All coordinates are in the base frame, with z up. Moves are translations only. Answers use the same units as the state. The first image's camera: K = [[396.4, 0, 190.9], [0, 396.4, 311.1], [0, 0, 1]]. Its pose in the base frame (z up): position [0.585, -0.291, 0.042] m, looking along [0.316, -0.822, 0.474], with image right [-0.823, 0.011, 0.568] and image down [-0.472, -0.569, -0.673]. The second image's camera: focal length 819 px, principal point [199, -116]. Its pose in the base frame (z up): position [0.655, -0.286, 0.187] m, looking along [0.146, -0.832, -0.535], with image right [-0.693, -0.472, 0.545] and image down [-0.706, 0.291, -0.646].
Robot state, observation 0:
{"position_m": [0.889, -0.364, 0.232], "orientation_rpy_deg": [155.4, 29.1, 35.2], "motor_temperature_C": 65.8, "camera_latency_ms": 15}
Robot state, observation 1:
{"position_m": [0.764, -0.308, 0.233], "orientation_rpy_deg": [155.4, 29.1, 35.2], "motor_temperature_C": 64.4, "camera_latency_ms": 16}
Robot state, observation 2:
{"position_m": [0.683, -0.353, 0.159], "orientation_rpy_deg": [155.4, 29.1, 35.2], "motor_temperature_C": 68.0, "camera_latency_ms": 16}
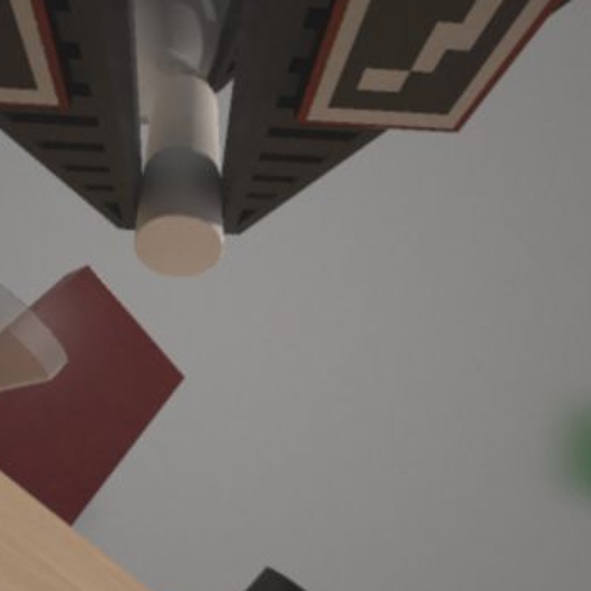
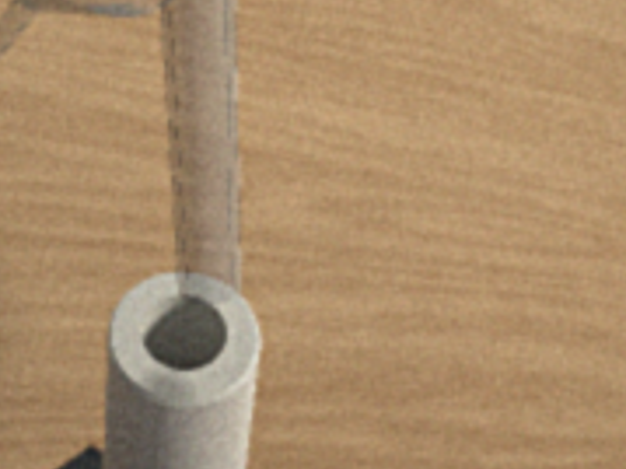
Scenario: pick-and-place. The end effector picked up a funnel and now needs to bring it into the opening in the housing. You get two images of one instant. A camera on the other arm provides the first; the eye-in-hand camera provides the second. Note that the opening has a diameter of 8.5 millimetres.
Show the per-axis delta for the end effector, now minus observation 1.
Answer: [-0.081, -0.045, -0.074]
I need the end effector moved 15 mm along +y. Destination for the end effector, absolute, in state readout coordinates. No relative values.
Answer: [0.683, -0.338, 0.159]
